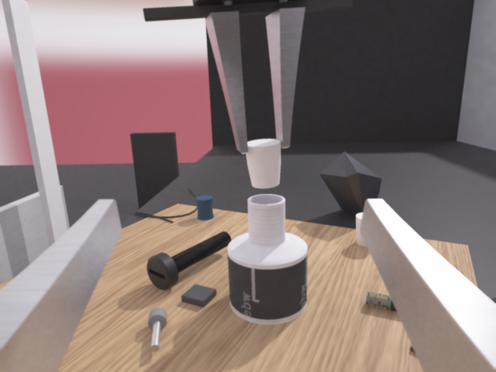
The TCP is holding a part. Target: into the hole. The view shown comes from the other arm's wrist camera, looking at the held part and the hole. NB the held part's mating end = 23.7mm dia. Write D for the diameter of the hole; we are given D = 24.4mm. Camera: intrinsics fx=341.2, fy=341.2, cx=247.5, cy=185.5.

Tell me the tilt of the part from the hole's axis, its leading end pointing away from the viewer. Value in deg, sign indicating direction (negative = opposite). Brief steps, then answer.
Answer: If it were straight, the part would be seen about 76° from end-on
It's seen about 71° from end-on
Its rear end leans 76 - 71 = 5° toward the viewer, so its leading end points away from the viewer
Final answer: 5
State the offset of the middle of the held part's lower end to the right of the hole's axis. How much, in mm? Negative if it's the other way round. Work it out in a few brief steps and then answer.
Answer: Leading end at [265, 183], hole at [266, 199]
Gap along the axis ≈ 11.4 mm
Pushed straight in, it lands at [265, 198]
Its miss has a component of 0.4 px to the left
Scale that way ≈ 1.36 px/mm
Offset = 0.4 / 1.36 = 0.3 mm
Final answer: -0.3
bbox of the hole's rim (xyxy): [249, 194, 282, 204]
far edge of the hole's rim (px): [266, 194]
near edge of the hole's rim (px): [266, 204]
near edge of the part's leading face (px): [265, 188]
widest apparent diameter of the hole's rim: 33 px
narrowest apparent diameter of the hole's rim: 10 px
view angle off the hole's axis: 73°
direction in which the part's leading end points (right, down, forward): [0.09, 0.94, 0.32]
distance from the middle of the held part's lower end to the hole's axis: 1.1 mm
